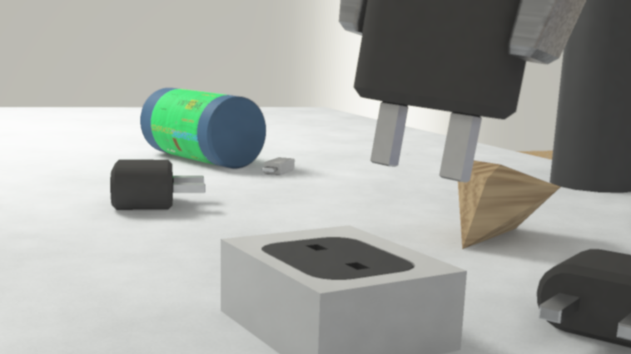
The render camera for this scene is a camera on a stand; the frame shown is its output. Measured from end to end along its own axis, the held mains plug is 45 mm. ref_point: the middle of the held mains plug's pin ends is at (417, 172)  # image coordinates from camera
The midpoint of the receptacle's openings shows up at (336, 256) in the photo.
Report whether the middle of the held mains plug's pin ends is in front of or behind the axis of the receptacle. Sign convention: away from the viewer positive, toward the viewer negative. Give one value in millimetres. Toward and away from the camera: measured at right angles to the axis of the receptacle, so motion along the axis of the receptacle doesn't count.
-22.7

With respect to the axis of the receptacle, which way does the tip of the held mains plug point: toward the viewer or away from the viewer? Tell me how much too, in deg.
toward, 5°

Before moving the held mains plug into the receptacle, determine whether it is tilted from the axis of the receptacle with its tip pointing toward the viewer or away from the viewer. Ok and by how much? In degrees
toward, 5°

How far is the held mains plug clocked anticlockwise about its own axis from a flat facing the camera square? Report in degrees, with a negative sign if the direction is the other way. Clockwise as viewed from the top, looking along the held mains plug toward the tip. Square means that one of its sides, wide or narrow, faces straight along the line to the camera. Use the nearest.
-36

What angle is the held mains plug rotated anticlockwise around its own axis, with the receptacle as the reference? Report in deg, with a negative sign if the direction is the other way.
15

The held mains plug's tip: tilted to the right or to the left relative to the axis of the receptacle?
left

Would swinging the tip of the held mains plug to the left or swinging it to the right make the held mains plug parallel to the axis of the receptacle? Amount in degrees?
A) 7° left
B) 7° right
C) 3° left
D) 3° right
B
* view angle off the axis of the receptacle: 75°
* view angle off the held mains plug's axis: 87°
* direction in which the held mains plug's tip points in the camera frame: [-0.16, 0.97, 0.16]
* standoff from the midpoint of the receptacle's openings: 29.1 mm
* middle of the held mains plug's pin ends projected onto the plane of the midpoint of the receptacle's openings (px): (410, 283)
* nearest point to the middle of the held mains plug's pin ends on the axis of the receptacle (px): (340, 156)
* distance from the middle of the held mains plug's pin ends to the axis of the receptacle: 30.6 mm
